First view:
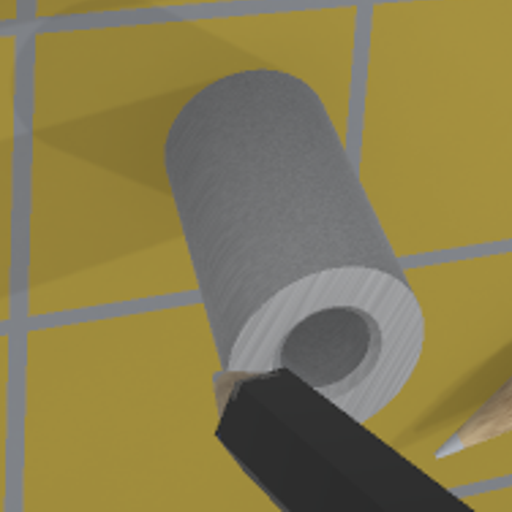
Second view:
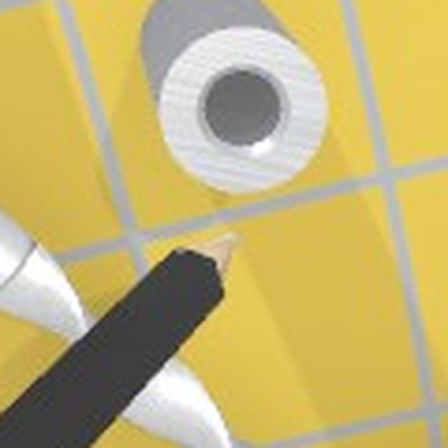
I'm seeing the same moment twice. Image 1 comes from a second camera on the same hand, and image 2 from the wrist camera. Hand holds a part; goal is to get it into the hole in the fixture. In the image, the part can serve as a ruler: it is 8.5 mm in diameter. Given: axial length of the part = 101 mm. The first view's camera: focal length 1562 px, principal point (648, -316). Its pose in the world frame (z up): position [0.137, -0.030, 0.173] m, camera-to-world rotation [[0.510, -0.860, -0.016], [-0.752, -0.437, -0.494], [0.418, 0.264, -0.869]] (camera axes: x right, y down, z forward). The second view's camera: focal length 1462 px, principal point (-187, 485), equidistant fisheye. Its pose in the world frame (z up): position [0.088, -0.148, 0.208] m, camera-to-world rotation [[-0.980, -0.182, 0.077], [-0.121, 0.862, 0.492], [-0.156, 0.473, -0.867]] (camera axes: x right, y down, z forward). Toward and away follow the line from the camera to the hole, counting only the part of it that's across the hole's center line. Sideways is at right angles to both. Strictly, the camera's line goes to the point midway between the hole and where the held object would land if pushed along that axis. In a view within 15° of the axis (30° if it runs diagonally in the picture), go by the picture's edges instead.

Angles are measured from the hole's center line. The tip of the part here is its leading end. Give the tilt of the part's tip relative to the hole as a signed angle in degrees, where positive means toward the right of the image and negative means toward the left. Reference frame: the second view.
+23°

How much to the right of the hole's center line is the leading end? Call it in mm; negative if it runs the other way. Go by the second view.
-7

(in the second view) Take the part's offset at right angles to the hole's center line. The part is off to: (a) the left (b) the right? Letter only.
a

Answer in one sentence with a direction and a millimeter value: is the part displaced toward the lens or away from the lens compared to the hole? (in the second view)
It is displaced 12 mm away from the lens.

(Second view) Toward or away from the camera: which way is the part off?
Away from the camera

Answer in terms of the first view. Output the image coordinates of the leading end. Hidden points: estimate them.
(217, 376)

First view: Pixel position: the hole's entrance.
(328, 354)

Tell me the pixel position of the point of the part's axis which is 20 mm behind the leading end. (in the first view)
(280, 433)

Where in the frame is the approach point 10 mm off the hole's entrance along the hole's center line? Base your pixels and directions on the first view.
(353, 421)

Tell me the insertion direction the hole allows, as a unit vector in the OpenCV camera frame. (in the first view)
[-0.42, -0.26, 0.87]

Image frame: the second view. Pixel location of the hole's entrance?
(243, 111)

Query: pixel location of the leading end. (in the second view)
(233, 236)

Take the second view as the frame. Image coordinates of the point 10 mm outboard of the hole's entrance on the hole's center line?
(254, 132)

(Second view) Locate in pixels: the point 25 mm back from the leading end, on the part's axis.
(157, 315)

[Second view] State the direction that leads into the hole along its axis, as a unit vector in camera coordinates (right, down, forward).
[0.16, -0.47, 0.87]

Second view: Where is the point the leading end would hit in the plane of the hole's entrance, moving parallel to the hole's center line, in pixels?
(227, 218)

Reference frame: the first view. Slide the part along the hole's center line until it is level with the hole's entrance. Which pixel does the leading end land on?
(205, 332)
